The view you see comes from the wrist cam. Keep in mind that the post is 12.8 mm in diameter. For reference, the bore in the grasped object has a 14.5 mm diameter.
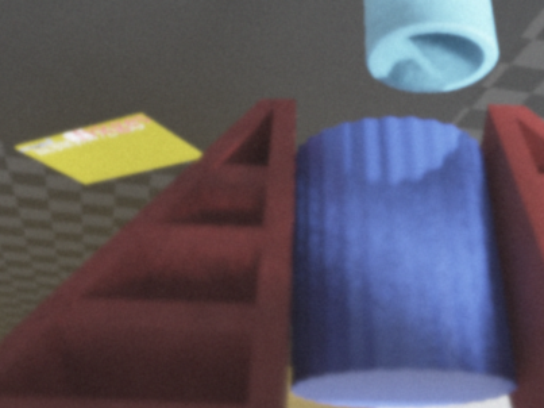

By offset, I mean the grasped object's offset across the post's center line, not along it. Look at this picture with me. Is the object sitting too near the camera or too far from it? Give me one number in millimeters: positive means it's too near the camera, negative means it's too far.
-4 mm

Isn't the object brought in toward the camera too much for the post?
No

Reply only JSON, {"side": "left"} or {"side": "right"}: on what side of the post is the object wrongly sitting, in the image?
{"side": "left"}
